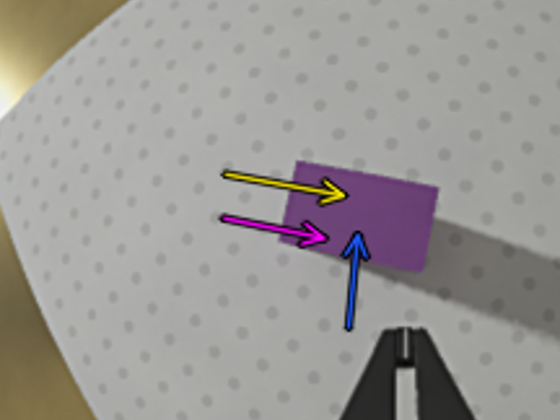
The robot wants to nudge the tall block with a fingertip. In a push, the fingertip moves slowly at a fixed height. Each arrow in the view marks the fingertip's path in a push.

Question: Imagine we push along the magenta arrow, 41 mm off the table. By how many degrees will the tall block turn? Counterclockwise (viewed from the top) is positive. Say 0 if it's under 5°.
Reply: 28
